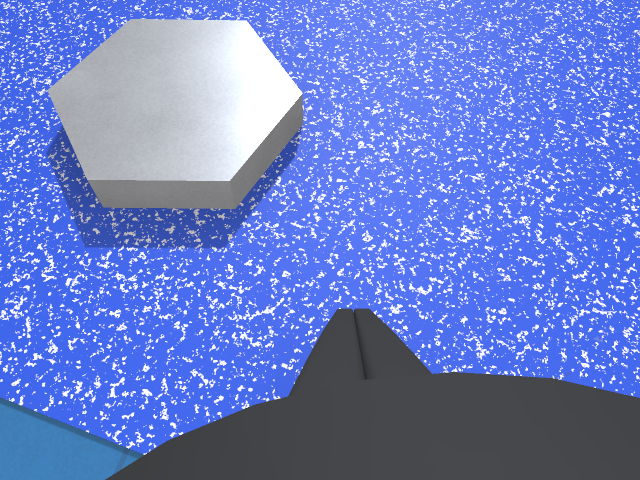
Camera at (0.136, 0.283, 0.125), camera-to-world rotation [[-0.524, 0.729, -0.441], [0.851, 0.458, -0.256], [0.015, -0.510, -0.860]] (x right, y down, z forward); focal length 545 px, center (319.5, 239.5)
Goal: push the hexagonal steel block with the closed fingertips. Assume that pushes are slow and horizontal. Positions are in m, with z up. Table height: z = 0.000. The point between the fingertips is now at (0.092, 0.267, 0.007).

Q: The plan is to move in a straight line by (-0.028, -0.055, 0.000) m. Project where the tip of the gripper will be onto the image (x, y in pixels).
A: (232, 150)

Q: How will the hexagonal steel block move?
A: It slides along with almost no turn.
